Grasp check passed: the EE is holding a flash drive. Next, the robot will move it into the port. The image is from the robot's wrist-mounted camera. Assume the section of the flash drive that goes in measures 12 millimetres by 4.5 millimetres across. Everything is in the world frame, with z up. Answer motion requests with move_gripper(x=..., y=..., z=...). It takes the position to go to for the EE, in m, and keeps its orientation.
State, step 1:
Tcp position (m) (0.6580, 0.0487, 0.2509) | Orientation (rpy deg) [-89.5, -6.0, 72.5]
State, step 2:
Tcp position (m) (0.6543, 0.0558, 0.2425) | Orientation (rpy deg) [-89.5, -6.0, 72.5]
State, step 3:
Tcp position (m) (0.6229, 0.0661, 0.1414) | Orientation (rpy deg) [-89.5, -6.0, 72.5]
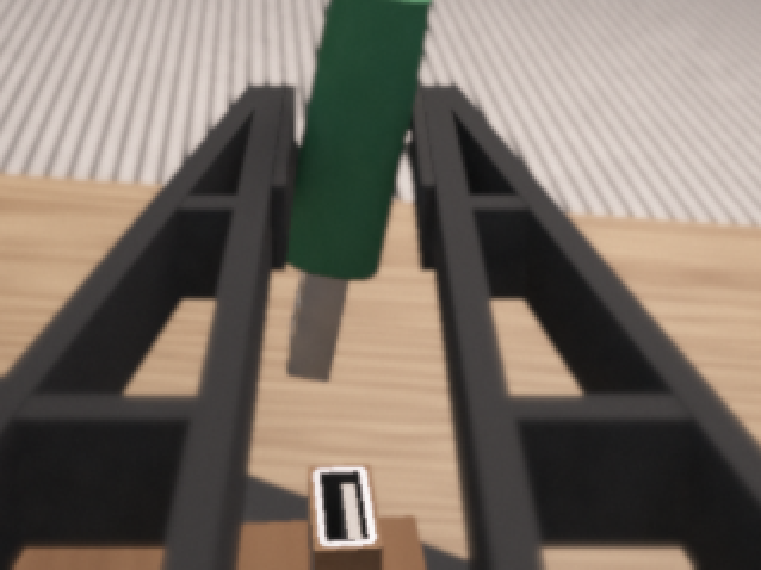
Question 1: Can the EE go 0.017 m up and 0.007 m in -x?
move_gripper(x=0.6159, y=0.0661, z=0.1584)
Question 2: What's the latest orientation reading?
[-89.5, -6.0, 72.5]
